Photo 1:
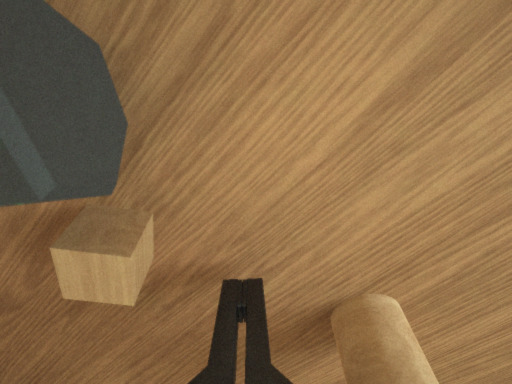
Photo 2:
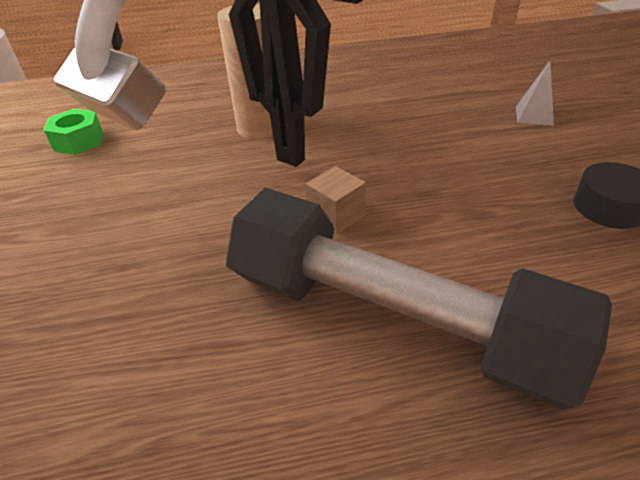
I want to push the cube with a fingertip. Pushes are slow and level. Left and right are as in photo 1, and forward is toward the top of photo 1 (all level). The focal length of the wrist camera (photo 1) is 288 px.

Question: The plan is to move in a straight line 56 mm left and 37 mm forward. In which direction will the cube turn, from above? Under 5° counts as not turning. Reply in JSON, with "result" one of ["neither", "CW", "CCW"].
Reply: {"result": "CCW"}

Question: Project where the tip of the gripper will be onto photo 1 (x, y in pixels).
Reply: (100, 224)

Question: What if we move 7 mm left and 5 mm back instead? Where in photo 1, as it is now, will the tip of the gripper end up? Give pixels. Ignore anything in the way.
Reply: (227, 294)

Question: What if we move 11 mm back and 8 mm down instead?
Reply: (244, 288)
